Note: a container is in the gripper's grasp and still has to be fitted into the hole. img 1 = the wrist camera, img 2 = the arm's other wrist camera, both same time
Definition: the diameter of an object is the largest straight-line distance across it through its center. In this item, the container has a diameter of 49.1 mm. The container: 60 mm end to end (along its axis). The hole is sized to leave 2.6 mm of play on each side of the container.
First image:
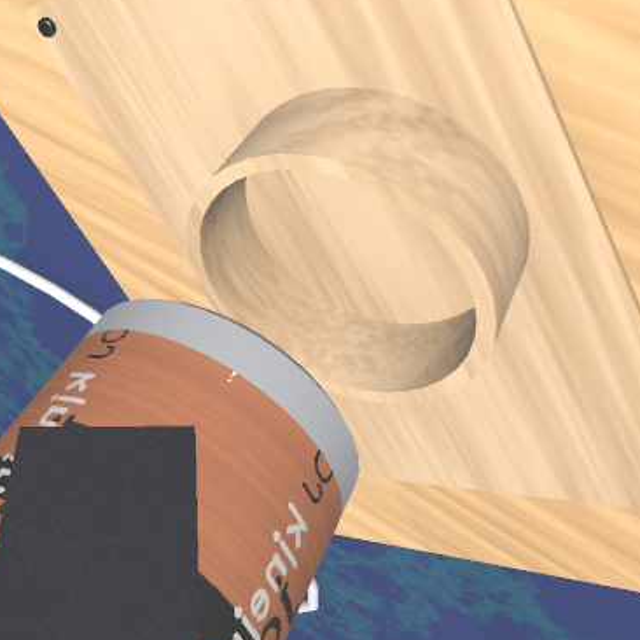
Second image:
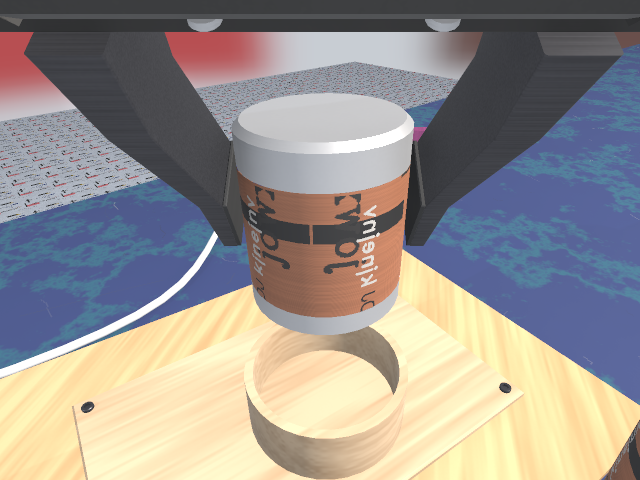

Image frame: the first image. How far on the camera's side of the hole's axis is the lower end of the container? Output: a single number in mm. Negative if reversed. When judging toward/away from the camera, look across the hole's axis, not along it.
-1

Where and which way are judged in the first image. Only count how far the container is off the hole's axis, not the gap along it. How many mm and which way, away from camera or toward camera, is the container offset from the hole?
1 mm away from the camera.

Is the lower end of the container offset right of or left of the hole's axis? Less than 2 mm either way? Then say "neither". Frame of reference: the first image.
left

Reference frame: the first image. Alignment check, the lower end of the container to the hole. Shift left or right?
right

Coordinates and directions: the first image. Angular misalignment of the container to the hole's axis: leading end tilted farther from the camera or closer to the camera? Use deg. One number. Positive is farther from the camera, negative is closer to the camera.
0

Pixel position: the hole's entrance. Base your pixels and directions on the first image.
[324, 289]

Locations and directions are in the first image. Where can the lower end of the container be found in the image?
[220, 401]

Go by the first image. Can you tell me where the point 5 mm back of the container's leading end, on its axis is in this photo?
[206, 423]

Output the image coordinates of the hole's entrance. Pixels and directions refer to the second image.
[326, 364]

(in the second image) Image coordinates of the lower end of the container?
[325, 288]

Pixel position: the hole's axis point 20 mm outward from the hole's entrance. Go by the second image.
[325, 324]

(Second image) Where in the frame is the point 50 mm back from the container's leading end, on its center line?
[323, 148]

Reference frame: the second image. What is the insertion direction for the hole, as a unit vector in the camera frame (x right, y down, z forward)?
[0.01, 0.85, 0.53]

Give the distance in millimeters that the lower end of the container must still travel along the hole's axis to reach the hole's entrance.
32 mm

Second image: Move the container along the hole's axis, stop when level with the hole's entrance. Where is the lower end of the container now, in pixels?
[326, 354]

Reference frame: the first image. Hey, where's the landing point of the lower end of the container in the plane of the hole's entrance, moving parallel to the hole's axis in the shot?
[300, 279]
